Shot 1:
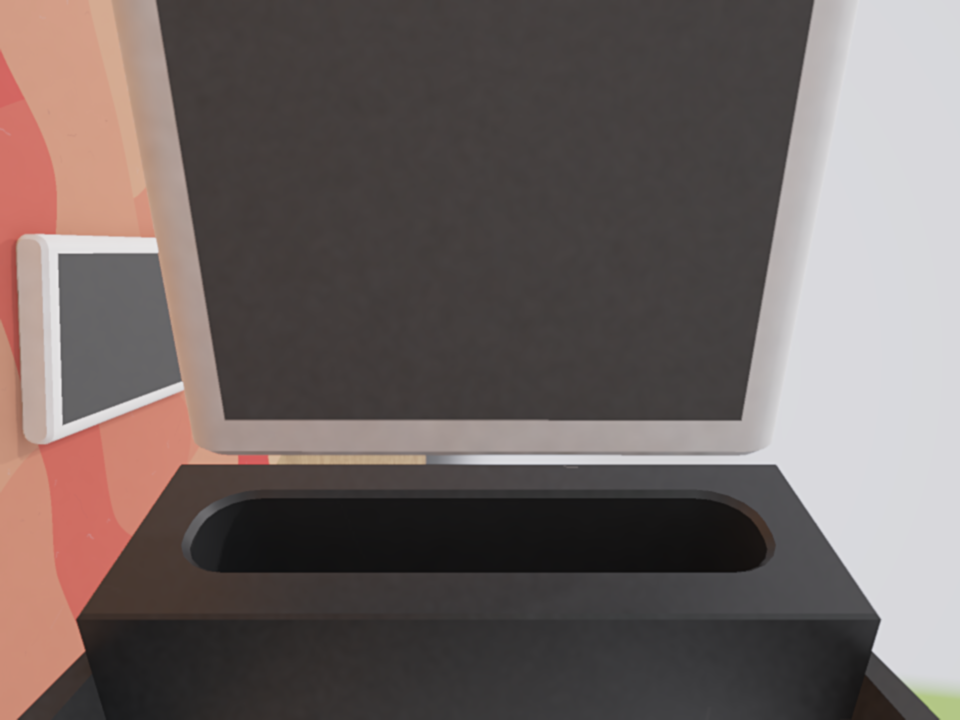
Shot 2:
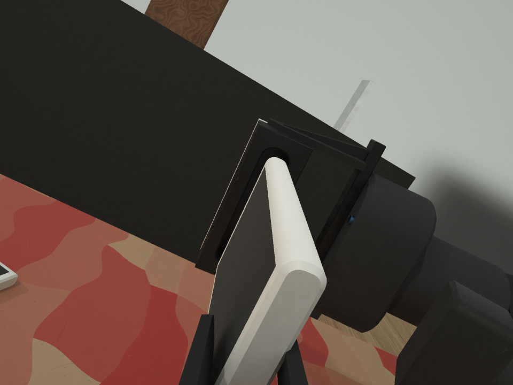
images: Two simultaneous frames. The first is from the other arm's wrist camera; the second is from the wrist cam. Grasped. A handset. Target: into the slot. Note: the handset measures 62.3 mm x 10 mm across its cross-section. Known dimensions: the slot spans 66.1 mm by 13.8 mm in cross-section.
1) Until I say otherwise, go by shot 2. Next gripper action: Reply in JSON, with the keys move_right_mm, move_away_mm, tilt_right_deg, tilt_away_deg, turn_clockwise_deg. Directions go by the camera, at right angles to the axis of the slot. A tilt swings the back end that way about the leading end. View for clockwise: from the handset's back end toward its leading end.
{"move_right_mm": 0.2, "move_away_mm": 0.6, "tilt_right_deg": 0, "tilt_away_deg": 0, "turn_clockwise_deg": 0}
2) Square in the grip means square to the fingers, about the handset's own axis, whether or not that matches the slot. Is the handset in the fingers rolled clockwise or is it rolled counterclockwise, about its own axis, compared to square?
Clockwise
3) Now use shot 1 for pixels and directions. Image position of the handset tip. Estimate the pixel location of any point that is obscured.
(482, 437)
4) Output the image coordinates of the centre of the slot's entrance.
(478, 527)
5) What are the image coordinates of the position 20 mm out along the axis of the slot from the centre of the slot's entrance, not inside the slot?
(478, 373)
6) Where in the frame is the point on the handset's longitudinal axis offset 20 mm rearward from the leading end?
(483, 262)
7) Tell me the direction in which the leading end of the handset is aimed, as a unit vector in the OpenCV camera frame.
[0.00, 0.91, 0.42]
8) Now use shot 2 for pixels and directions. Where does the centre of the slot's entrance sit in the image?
(251, 211)
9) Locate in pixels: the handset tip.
(250, 218)
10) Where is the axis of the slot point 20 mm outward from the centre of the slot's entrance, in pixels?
(250, 226)
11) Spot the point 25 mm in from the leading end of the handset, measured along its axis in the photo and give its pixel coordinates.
(250, 240)
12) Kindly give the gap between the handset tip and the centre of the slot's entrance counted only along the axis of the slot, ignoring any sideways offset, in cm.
1.19 cm
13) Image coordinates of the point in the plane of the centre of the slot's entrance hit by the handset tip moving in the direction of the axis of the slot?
(251, 210)
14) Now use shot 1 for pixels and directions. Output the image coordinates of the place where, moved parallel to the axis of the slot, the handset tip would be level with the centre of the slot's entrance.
(482, 525)
